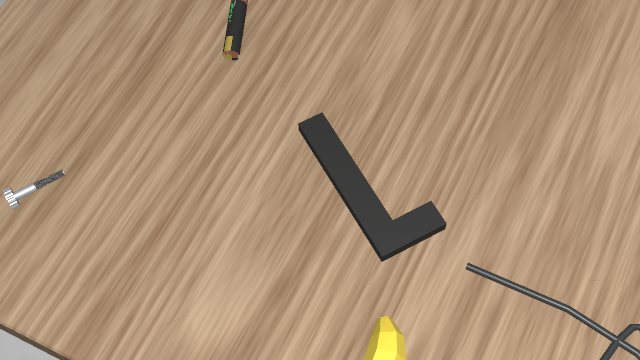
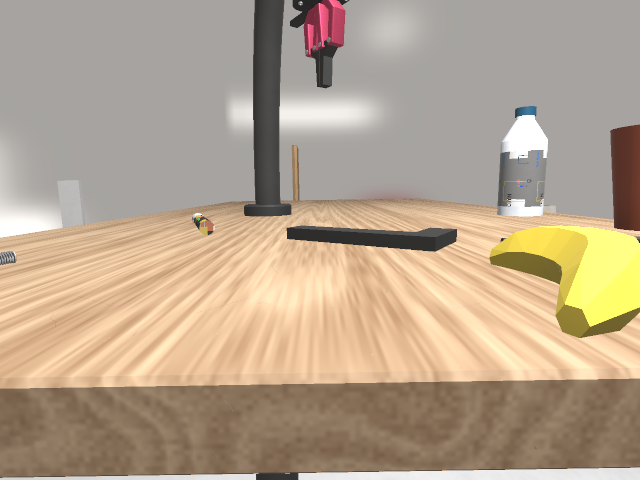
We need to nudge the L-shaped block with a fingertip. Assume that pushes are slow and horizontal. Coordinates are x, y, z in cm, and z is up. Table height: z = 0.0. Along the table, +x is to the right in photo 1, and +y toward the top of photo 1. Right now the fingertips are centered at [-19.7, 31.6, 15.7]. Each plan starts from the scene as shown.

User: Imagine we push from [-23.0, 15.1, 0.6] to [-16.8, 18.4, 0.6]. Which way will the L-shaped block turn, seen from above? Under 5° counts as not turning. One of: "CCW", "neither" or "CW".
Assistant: CCW

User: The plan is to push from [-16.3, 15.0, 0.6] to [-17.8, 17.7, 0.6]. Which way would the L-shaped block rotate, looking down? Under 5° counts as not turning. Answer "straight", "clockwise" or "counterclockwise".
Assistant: straight

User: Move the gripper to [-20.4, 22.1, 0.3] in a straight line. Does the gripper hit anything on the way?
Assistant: Yes
